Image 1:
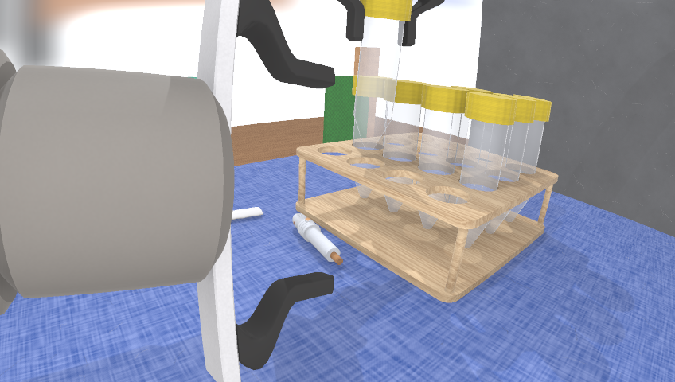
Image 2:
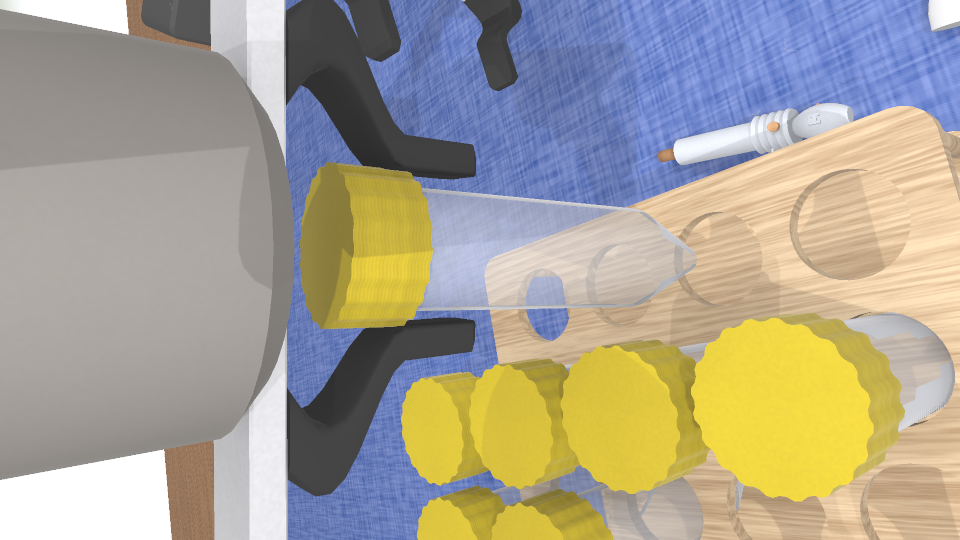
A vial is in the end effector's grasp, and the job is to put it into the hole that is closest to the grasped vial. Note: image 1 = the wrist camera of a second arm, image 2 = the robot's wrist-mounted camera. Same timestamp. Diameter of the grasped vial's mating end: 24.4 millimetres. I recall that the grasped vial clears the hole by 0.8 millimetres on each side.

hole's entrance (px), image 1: [365, 162]
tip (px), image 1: [368, 148]
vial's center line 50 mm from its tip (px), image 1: [377, 73]
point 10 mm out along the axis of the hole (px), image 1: [366, 147]
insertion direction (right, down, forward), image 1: [-0.05, 0.93, 0.36]
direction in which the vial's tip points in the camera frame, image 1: [-0.08, 0.87, 0.49]
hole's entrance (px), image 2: [715, 259]
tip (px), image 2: [687, 259]
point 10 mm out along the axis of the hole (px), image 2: [695, 259]
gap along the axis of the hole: 10.2 mm
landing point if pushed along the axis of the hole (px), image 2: [707, 259]
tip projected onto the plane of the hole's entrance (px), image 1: [367, 163]
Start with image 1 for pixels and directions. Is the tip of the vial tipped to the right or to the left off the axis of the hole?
left
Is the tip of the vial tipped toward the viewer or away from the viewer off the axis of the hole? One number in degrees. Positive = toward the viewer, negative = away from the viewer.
-8.2
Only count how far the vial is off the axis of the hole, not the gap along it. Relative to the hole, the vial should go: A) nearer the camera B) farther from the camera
B
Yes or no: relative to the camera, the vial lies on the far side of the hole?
No
